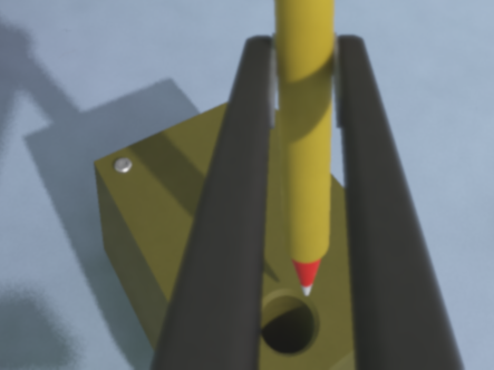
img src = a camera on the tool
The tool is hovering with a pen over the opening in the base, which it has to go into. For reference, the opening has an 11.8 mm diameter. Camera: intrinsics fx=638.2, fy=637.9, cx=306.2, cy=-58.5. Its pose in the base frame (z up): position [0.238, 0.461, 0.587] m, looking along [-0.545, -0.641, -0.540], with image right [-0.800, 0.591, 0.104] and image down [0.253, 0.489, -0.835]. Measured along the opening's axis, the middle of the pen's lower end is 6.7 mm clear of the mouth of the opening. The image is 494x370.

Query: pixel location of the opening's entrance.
[287, 321]
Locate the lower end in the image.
[306, 293]
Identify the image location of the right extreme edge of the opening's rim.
[314, 327]
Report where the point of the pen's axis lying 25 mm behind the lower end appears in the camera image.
[305, 216]
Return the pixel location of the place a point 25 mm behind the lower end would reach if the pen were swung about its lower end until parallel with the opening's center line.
[320, 221]
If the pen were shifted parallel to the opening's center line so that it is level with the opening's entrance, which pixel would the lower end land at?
[303, 310]
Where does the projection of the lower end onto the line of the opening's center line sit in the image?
[290, 304]
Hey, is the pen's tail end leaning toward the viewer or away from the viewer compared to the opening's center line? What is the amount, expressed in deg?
1 degree away
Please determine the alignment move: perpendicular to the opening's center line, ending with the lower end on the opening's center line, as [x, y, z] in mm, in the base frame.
[4.1, 0.0, 0.0]
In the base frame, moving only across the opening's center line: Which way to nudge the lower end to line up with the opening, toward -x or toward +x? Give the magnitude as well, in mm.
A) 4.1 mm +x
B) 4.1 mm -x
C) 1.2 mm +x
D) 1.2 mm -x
A
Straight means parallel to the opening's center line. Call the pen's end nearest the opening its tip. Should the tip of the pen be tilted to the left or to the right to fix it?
The tip should be tilted to the left.
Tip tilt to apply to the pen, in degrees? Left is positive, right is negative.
+6°
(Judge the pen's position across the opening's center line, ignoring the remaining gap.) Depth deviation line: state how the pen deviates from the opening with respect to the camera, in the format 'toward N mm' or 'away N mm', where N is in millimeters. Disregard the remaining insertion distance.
away 3.0 mm
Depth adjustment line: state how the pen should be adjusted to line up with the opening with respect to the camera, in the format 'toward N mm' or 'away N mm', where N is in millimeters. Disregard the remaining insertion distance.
toward 3.0 mm
